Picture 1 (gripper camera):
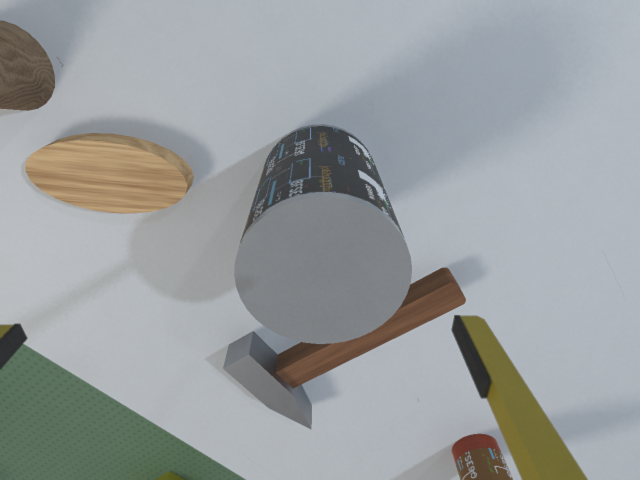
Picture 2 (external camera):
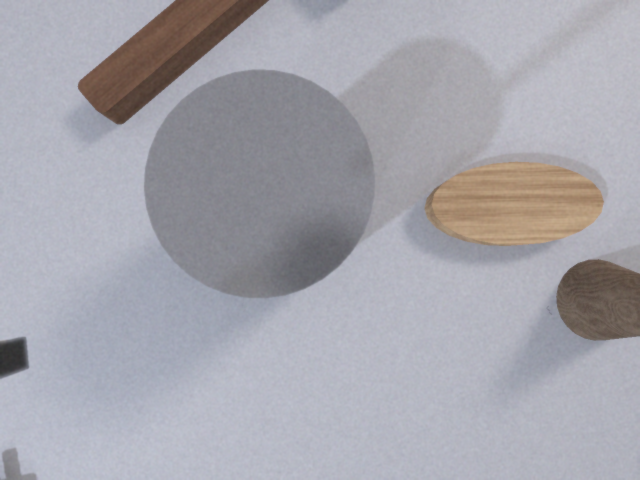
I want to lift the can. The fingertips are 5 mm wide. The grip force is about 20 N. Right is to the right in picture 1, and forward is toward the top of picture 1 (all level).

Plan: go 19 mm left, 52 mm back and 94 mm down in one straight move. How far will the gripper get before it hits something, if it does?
About 79 mm
